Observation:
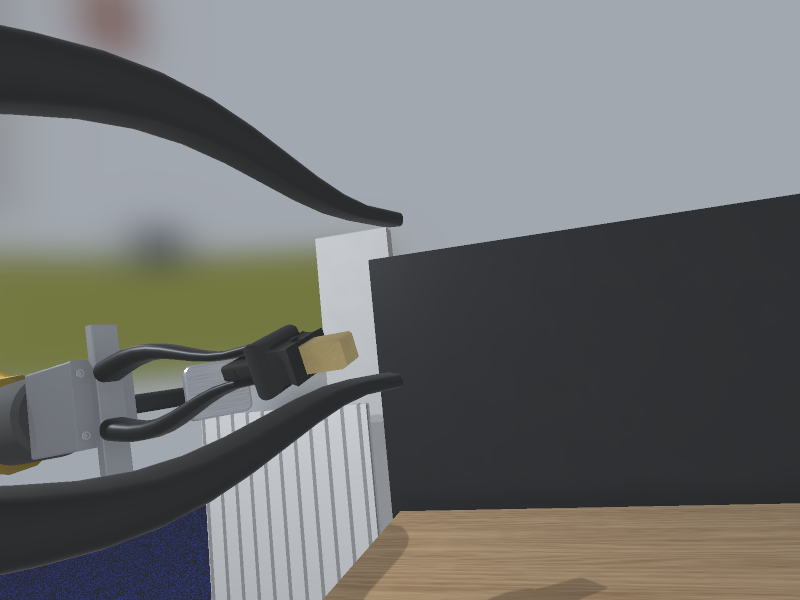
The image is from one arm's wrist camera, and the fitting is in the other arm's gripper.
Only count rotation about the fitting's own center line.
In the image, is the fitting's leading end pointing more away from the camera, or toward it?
Toward
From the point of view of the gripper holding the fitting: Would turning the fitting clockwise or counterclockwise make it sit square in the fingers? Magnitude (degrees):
18.4 deg counterclockwise
